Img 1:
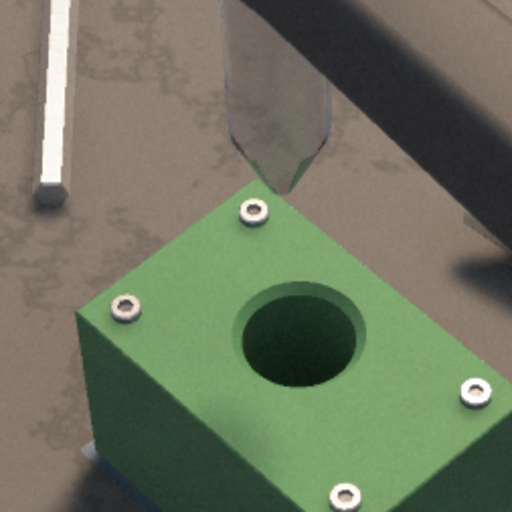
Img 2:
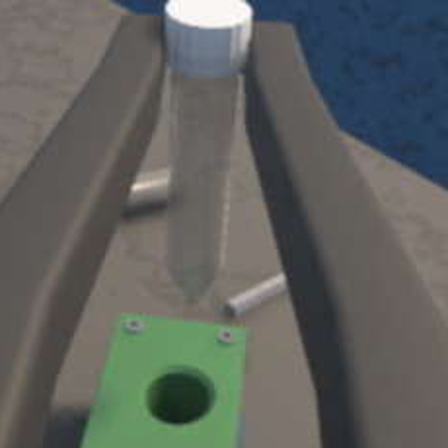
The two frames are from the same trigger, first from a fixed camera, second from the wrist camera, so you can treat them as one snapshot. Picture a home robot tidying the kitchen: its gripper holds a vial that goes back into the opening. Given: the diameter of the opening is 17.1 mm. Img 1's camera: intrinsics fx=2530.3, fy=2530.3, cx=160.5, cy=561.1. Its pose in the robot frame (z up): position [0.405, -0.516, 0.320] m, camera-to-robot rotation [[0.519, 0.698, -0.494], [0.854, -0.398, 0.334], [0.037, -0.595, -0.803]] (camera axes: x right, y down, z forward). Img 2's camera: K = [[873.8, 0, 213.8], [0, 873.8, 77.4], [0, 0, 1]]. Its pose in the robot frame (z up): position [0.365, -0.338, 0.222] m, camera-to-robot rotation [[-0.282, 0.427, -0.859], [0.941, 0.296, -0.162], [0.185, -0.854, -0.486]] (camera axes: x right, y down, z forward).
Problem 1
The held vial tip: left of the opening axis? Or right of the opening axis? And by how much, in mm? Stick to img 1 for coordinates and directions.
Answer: 2 mm left
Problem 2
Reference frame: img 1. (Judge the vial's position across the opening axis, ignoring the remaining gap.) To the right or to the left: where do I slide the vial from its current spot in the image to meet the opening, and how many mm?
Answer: To the right, 2 mm
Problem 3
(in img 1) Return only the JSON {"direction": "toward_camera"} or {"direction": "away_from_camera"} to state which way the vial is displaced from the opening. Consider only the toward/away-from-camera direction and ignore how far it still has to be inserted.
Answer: {"direction": "away_from_camera"}
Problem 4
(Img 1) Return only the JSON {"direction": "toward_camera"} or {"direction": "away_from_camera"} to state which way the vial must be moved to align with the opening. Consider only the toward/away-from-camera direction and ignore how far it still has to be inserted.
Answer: {"direction": "toward_camera"}
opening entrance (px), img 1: (298, 334)
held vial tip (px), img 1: (281, 185)
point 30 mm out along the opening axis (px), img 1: (295, 204)
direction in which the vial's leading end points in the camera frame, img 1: [0.06, 0.52, 0.85]
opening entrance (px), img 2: (177, 394)
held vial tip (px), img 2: (191, 299)
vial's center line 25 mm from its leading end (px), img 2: (196, 219)
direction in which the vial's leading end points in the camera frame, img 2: [-0.06, 0.87, 0.48]
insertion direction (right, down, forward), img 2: [-0.06, 0.87, 0.48]
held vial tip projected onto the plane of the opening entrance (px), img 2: (187, 380)
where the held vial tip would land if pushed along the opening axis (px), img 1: (285, 309)
